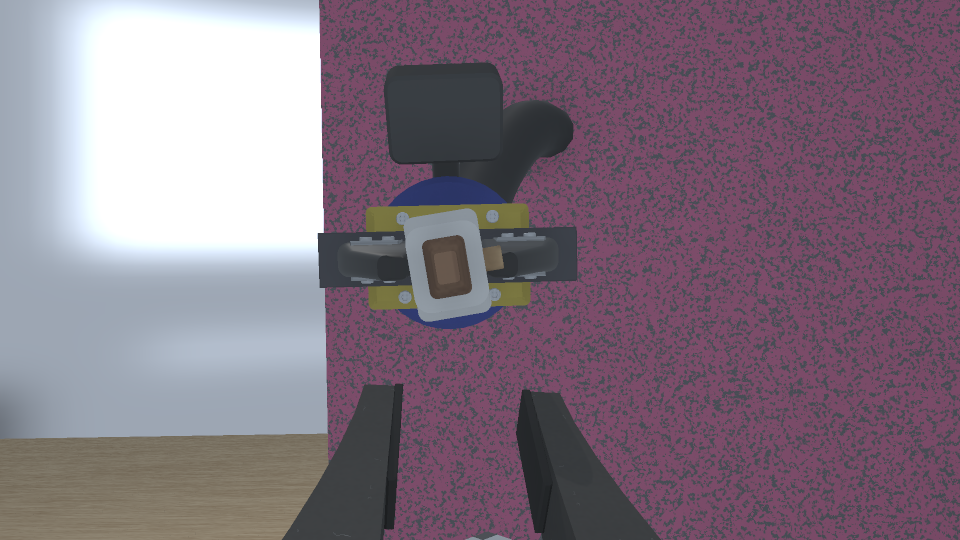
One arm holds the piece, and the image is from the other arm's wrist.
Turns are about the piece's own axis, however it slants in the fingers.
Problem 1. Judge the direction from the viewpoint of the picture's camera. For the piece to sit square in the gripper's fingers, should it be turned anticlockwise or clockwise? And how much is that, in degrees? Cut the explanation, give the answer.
clockwise, 8 degrees
